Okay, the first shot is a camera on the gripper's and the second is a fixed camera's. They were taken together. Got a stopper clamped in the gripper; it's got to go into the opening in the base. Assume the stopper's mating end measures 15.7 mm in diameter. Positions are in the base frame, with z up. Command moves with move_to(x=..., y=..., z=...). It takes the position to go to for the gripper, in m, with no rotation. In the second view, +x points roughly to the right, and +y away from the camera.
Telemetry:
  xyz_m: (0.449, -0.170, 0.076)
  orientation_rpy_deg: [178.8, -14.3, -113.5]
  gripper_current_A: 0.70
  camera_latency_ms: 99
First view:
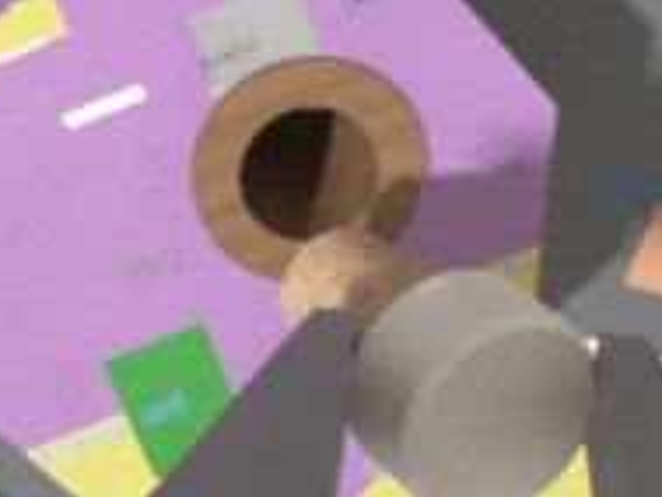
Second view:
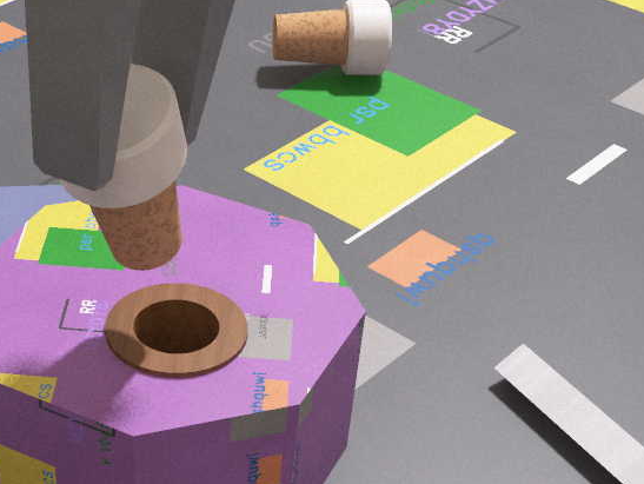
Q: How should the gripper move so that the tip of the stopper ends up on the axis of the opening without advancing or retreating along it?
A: move_to(x=0.455, y=-0.172, z=0.076)
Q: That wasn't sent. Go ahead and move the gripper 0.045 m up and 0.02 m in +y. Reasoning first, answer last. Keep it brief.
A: Now at (0.449, -0.170, 0.076)
Move by (0.000, 0.020, 0.045)
x: 0.449 + 0.000 = 0.449
y: -0.170 + 0.020 = -0.150
z: 0.076 + 0.045 = 0.121
Final answer: move_to(x=0.449, y=-0.150, z=0.121)
